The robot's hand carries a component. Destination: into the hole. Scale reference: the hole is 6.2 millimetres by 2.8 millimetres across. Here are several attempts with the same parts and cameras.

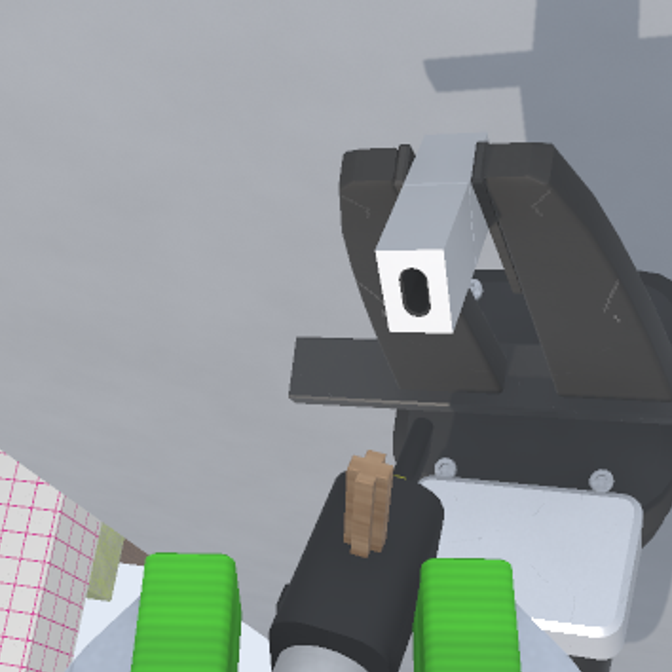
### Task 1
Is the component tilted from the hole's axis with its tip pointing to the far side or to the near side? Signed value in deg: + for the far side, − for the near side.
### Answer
-1

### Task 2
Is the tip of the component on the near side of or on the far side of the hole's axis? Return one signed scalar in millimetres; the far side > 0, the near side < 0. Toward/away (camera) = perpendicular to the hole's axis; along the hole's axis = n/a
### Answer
-9.6
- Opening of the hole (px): (415, 293)
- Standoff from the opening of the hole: 29.9 mm

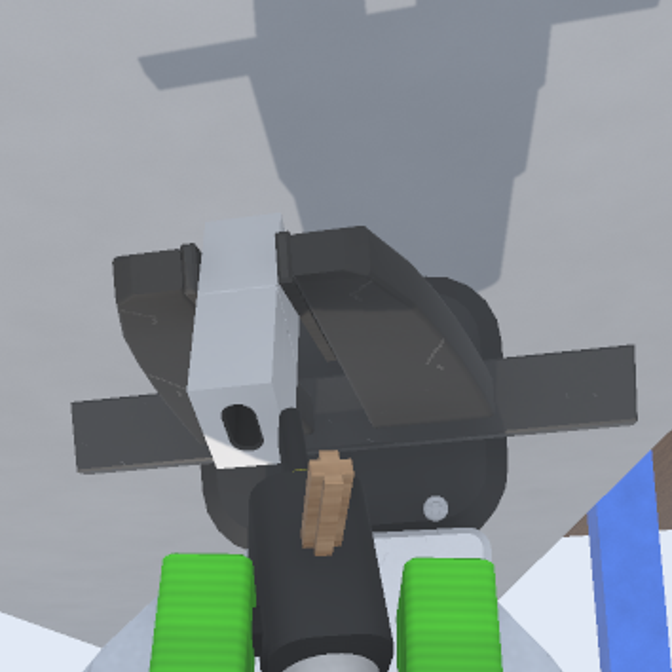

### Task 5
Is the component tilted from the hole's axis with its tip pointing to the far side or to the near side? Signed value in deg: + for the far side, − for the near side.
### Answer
2

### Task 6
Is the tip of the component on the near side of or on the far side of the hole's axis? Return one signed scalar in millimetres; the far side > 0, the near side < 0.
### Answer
-2.3
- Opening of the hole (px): (242, 428)
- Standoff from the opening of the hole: 1.4 mm

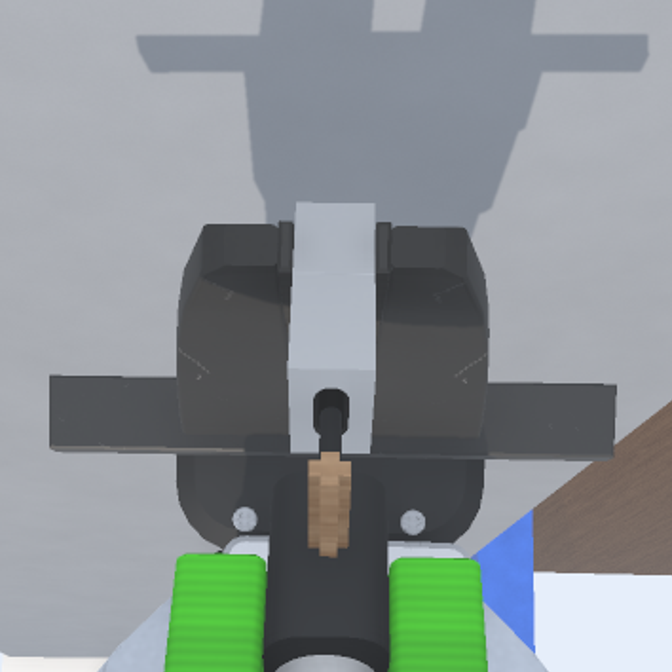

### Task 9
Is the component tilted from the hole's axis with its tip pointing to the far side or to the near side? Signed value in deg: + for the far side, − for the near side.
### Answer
0

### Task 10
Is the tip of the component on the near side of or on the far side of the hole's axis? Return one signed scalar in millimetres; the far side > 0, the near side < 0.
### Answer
0.0
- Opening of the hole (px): (331, 413)
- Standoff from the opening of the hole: 1.6 mm

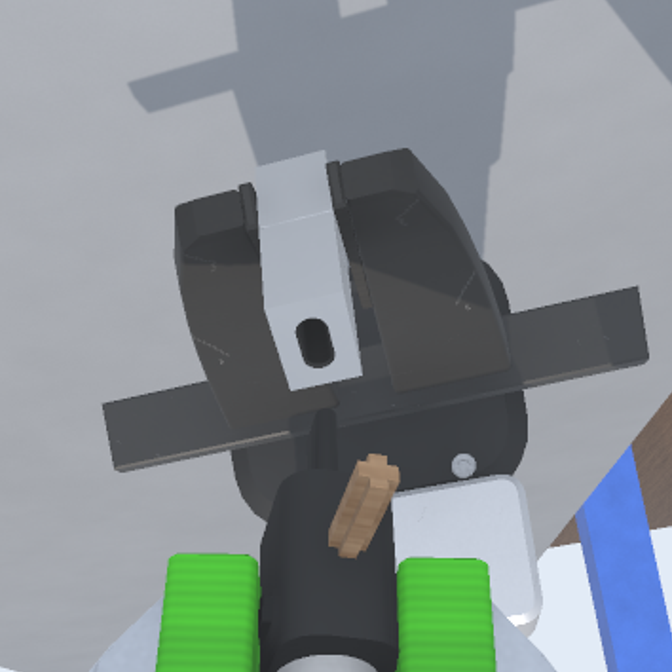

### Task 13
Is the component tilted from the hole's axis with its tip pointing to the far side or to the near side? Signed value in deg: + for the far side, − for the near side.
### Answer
-1

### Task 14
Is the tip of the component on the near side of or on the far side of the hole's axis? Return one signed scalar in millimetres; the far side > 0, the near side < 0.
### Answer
-2.1
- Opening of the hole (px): (315, 343)
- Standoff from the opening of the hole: 13.8 mm

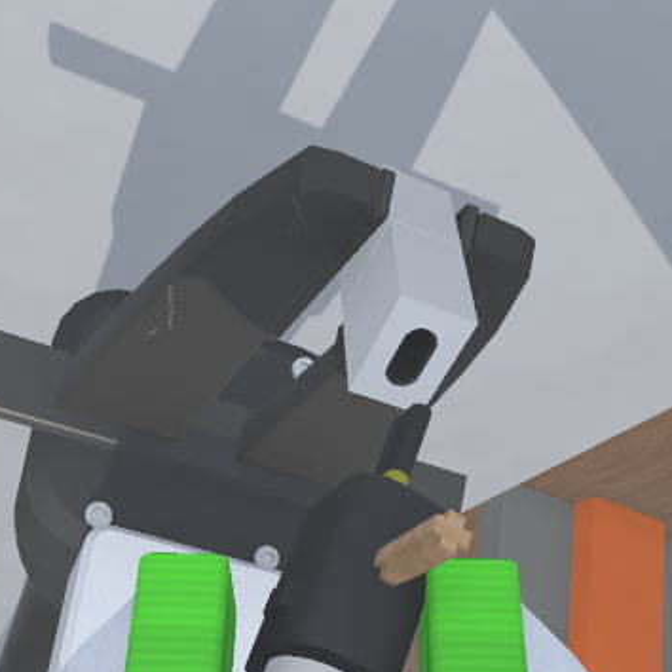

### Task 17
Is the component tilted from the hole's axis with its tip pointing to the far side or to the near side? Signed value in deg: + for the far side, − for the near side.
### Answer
-10

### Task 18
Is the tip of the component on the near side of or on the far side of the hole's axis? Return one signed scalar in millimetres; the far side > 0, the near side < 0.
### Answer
1.2
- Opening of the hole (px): (411, 358)
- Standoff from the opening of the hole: 7.1 mm

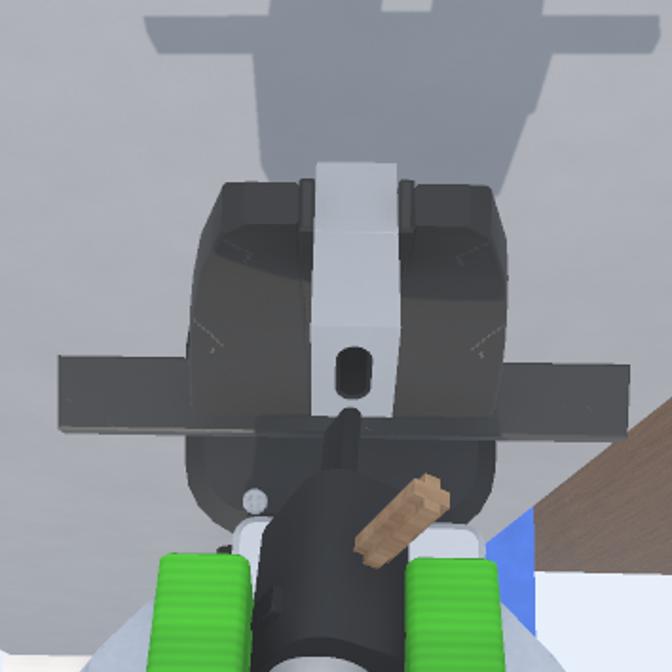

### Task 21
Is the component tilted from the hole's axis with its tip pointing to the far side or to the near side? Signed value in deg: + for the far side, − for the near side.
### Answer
-1

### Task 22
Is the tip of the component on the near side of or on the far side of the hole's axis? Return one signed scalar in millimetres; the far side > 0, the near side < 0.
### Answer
2.7
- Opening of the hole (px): (353, 374)
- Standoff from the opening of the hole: 3.9 mm

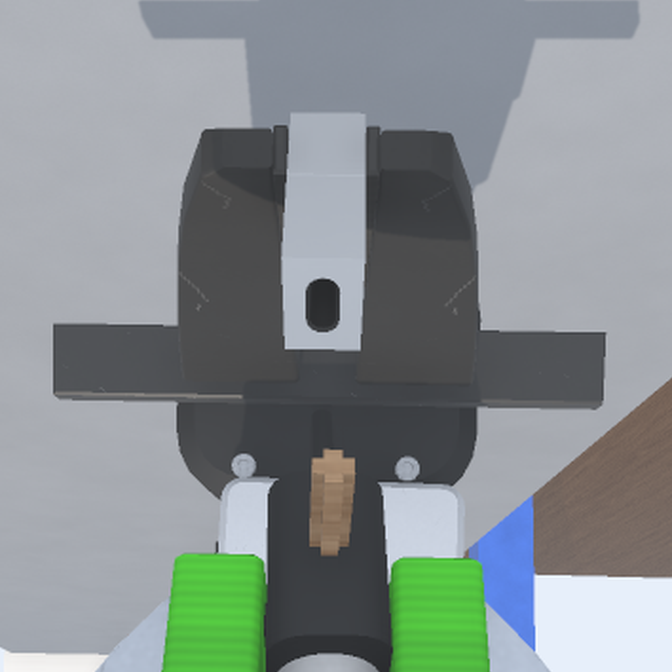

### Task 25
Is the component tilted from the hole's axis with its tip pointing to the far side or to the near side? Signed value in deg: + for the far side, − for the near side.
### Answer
1

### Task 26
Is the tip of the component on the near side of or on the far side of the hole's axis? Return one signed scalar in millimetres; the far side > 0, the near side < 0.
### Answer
1.9
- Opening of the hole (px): (322, 306)
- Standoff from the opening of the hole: 14.8 mm

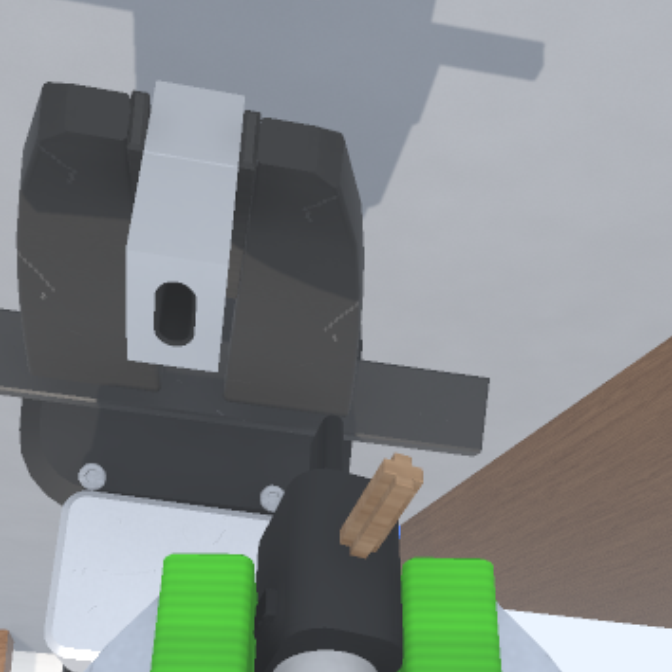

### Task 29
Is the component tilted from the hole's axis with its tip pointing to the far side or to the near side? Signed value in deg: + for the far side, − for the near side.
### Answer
2

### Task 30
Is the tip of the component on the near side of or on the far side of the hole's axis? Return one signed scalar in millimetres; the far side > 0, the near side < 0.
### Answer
12.4
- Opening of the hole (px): (174, 315)
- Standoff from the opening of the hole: 0.2 mm
